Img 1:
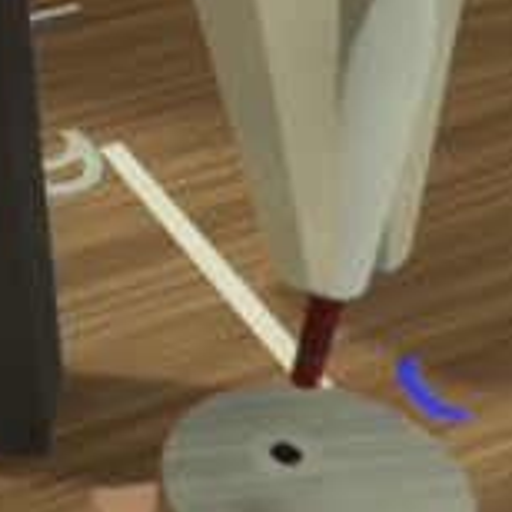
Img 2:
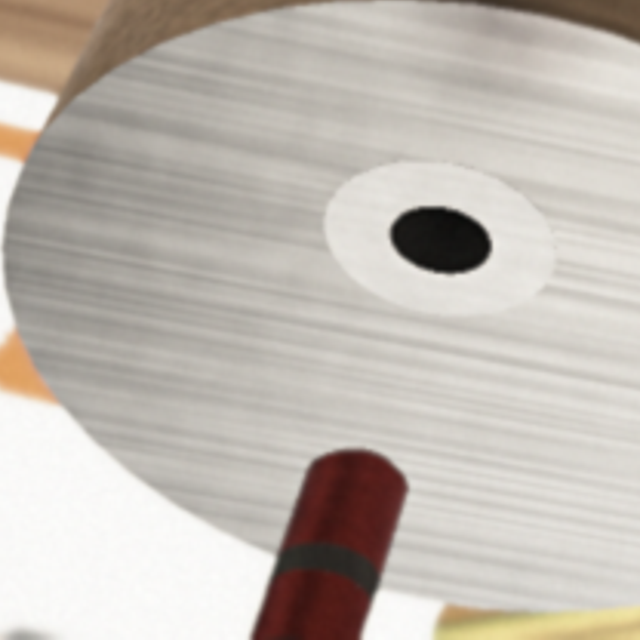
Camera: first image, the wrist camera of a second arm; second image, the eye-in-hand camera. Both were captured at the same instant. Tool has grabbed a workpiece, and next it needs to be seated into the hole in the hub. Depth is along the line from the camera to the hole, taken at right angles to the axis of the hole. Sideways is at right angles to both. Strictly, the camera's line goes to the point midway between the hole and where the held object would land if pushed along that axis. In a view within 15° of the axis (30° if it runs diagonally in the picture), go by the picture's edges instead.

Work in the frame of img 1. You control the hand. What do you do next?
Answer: It's lined up and straight, so slide it straight in.
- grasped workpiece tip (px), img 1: (303, 383)
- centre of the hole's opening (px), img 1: (285, 454)
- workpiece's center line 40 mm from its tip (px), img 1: (395, 41)
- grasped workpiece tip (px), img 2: (361, 469)
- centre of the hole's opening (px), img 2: (441, 239)
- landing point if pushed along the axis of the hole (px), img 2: (437, 239)
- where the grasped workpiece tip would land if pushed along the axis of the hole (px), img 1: (285, 454)
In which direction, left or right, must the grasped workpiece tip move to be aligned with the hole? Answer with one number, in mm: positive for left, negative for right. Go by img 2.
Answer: -0.1
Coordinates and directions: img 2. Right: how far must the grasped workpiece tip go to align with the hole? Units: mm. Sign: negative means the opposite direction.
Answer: 0.1
